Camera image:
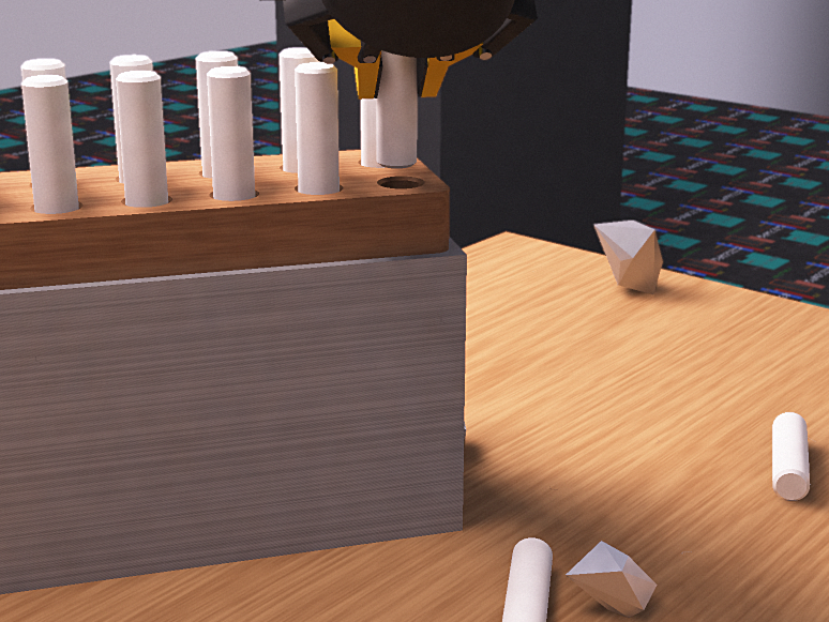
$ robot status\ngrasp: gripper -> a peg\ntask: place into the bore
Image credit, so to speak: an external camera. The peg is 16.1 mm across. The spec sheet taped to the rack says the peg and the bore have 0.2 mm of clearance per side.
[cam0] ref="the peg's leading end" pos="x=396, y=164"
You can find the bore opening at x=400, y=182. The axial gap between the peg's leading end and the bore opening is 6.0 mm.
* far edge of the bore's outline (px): x=400, y=177
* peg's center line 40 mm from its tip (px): x=396, y=64
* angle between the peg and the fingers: 45°
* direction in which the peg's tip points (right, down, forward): [0.00, 0.93, 0.36]
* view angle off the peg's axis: 75°
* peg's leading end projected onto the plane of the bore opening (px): x=396, y=179
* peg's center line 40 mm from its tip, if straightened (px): x=396, y=64
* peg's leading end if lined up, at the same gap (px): x=400, y=167
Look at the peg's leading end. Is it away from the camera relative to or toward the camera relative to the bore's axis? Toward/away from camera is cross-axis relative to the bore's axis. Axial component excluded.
away
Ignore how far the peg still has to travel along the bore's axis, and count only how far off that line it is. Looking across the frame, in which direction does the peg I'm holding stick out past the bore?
To the left.
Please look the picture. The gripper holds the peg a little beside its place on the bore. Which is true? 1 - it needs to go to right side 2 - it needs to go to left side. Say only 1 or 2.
1
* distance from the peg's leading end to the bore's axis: 5 mm
